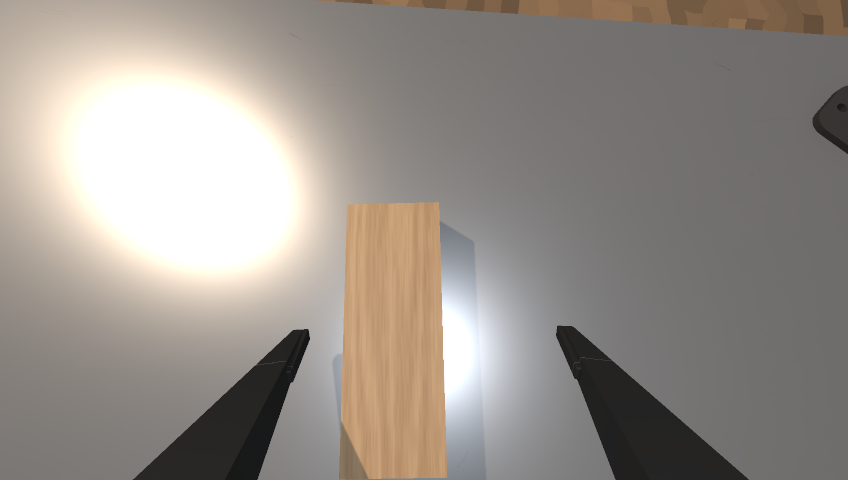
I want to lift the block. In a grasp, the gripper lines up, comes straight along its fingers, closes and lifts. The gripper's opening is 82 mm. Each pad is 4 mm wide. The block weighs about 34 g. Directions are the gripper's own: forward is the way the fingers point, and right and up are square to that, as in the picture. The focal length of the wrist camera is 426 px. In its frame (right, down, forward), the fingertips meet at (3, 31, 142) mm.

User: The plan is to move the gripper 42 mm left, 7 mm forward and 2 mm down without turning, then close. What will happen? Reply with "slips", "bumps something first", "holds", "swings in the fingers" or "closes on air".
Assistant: bumps something first

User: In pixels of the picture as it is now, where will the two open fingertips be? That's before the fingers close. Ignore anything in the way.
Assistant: (196, 326) and (428, 323)

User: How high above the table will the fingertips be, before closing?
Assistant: 9 mm

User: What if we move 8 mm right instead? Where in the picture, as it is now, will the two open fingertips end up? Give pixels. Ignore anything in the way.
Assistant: (333, 333) and (580, 330)

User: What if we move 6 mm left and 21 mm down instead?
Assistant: (302, 382) and (533, 379)

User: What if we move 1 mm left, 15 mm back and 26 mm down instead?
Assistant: (304, 425) and (556, 423)
